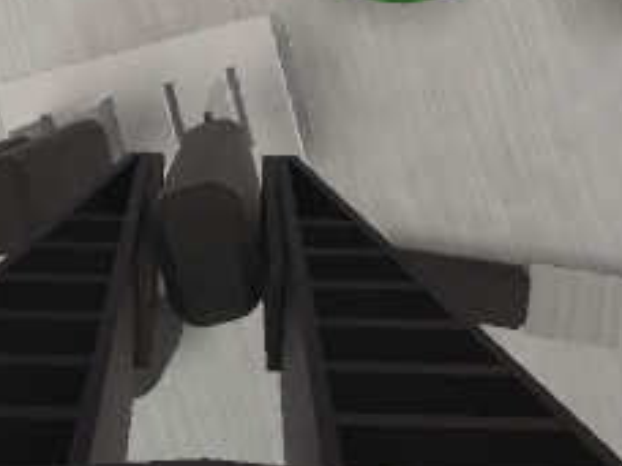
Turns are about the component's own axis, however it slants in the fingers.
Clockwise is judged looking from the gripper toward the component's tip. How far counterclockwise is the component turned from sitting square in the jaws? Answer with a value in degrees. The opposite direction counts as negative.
16.2
